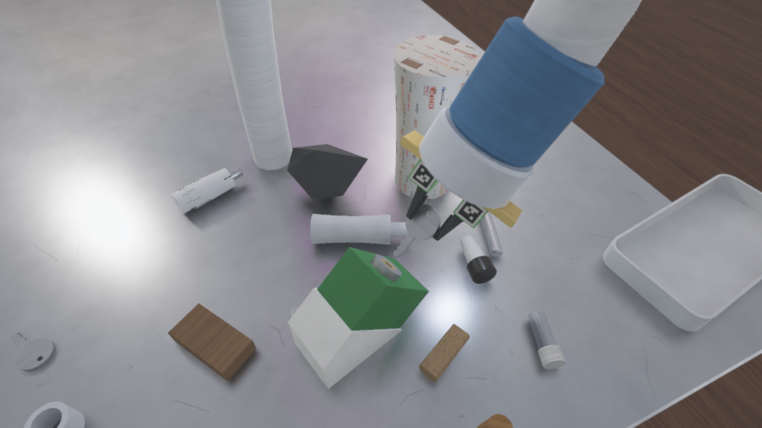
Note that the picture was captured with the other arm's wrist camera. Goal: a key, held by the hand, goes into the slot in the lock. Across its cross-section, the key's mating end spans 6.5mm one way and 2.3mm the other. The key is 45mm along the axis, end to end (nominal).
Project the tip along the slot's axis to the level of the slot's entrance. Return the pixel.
[389, 263]
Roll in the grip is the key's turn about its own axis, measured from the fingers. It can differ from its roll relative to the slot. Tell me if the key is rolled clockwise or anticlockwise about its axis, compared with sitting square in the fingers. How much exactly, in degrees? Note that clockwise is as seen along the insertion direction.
Can't tell exactly from this view: somewhere between 27.0° clockwise and 25.0° anticlockwise. I'd look again from closer, or from another side.
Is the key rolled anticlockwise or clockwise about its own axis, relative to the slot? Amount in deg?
Can't tell exactly from this view: probably between 43.0° clockwise and 9.0° anticlockwise. A closer look or another angle would help.
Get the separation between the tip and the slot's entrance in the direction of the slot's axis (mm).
7.0 mm
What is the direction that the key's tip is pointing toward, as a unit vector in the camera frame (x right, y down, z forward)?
[-0.62, 0.77, 0.16]
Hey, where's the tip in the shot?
[394, 255]
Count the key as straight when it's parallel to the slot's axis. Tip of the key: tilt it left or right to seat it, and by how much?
Right by 1.8°
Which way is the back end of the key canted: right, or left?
It's canted right.
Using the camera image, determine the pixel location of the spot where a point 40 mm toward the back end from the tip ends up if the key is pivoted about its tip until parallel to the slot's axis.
[428, 212]
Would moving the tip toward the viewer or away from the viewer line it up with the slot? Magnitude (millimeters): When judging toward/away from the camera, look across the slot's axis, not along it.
Unclear from this view: probably between 9.0 mm toward and 5.0 mm away. A closer look or another angle would help.
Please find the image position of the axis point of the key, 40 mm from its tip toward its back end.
[429, 213]
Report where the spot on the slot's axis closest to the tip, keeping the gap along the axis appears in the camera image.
[394, 257]
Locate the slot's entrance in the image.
[388, 264]
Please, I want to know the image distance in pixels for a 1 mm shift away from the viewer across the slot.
0.3
